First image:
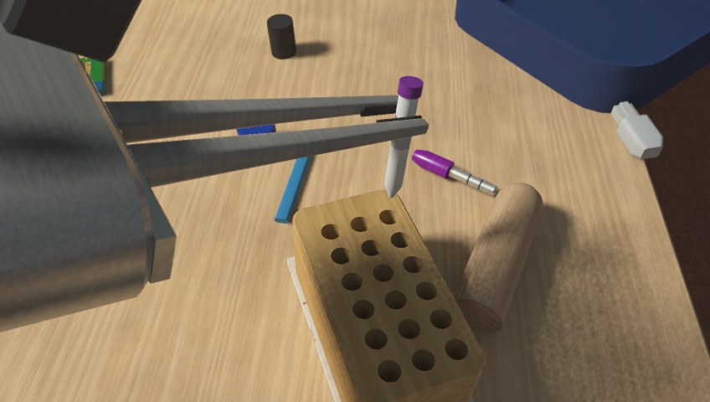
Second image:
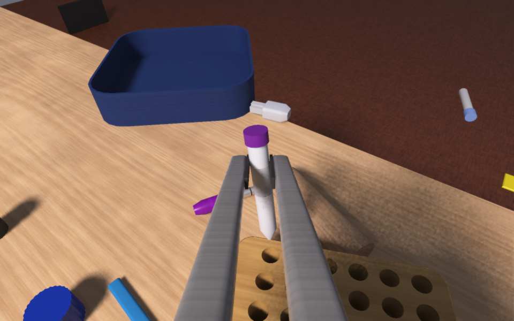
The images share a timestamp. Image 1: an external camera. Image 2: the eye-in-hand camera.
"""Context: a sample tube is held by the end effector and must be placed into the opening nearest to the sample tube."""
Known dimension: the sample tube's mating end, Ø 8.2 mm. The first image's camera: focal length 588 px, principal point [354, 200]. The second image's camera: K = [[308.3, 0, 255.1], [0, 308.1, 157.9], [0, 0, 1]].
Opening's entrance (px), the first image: [388, 217]
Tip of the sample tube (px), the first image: [391, 196]
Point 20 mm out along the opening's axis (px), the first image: [392, 188]
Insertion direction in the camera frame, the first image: [-0.04, 0.66, 0.75]
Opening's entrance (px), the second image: [270, 255]
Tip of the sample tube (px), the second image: [269, 238]
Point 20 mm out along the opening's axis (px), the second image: [271, 230]
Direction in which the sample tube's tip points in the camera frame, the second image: [0.12, 0.85, 0.51]
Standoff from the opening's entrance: 13.7 mm
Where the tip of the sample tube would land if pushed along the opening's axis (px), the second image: [269, 254]
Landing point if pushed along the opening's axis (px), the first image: [388, 215]
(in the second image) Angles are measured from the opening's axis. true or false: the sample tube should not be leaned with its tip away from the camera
false
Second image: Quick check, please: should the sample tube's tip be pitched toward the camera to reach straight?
No
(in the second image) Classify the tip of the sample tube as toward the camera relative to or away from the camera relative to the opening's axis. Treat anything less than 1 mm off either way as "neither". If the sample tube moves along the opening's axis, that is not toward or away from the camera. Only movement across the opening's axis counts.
neither
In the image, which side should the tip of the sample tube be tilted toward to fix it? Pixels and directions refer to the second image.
Left
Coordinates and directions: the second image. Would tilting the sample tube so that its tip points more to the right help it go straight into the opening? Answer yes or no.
no
